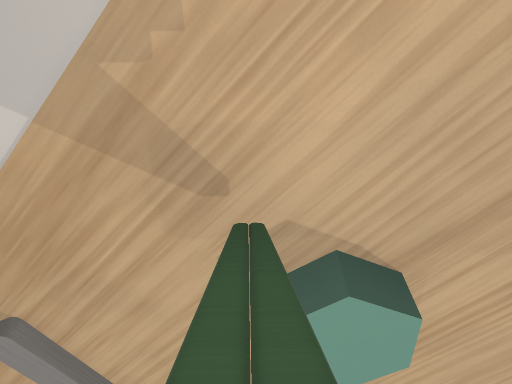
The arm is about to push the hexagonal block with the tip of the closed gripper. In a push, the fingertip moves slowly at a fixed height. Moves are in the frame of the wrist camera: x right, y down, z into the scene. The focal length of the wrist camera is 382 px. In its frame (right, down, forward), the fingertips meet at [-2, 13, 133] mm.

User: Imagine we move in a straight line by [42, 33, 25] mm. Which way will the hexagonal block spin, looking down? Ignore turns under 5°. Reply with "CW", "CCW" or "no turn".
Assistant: CW

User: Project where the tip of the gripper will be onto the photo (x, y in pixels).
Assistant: [352, 303]

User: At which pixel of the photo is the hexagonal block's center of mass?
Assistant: [338, 324]

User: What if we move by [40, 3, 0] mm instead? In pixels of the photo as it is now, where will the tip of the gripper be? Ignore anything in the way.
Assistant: [364, 239]

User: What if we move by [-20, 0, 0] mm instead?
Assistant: [190, 230]

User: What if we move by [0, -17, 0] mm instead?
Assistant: [248, 181]
